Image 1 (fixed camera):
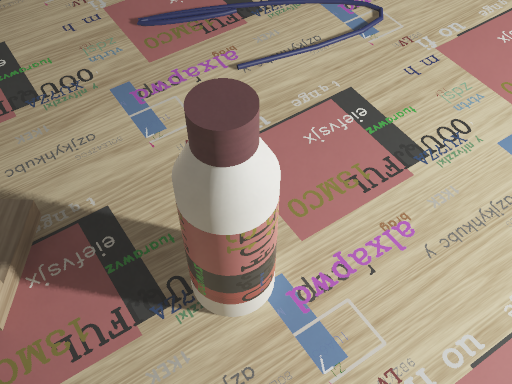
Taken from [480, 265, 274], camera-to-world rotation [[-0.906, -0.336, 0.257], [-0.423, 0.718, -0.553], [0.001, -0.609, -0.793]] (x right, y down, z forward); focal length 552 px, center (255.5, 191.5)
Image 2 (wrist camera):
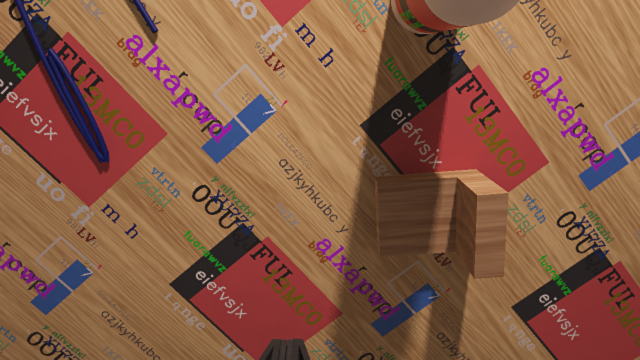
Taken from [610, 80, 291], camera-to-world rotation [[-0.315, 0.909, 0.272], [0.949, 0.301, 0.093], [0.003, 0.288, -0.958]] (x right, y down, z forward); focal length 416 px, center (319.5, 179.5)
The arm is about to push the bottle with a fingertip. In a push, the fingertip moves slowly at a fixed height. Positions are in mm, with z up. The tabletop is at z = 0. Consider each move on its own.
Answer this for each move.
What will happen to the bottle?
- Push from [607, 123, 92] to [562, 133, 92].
It starts to tip over.
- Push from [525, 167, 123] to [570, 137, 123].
It starts to tip over.
